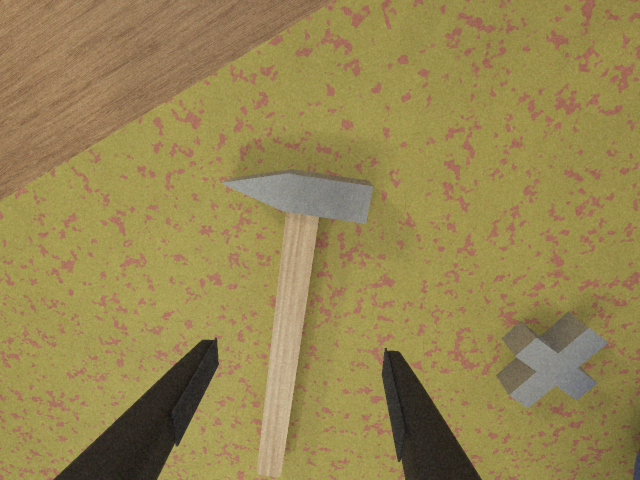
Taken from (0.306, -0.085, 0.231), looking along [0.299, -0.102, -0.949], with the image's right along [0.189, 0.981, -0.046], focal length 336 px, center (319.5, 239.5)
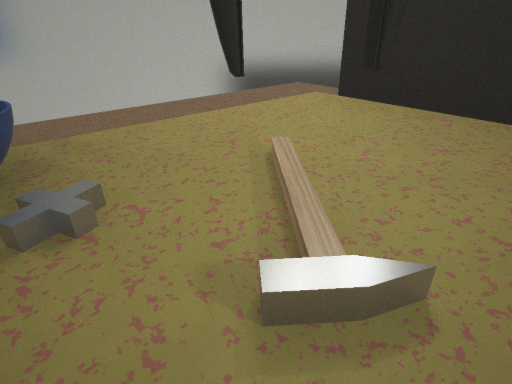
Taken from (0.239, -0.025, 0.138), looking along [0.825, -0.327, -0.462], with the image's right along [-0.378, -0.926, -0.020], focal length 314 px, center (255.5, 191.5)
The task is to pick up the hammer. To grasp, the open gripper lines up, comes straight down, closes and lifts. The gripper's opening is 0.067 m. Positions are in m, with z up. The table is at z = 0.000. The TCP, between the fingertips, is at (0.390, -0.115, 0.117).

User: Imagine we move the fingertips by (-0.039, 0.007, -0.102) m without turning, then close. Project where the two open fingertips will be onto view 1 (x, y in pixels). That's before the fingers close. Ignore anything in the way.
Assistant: (263, 203) and (364, 207)

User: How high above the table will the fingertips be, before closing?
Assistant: 0.015 m

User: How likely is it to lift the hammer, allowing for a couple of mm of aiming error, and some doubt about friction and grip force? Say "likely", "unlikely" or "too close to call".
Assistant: unlikely
